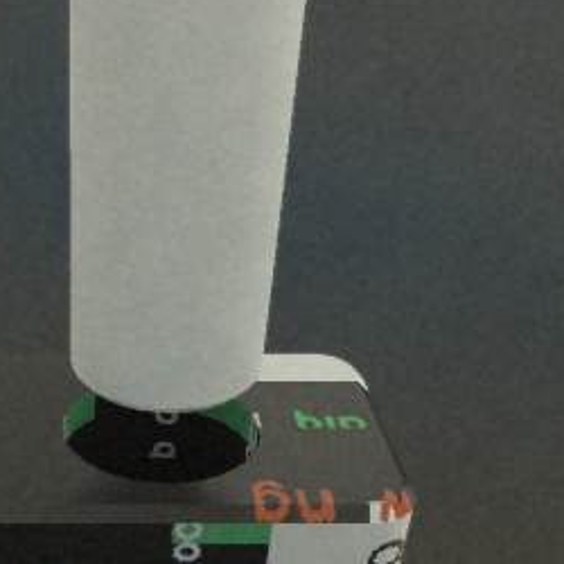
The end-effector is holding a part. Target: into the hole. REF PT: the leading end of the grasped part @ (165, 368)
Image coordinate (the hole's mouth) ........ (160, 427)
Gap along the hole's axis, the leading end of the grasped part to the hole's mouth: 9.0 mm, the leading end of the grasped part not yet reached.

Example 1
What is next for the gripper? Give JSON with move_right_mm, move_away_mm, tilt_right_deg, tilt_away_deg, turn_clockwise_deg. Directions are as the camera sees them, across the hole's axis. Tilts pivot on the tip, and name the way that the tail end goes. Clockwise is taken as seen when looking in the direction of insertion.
{"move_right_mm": -0.1, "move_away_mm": 3.4, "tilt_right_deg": 0, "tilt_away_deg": 0, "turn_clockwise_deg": 0}

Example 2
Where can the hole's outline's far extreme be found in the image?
(163, 378)

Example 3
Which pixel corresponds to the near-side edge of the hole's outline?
(157, 483)

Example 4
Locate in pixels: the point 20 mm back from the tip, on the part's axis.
(176, 167)

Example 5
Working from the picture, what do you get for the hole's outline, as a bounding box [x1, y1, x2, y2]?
[63, 378, 260, 483]

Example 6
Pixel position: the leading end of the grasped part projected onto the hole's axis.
(165, 352)

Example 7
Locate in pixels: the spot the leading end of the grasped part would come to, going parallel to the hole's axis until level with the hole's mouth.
(160, 444)
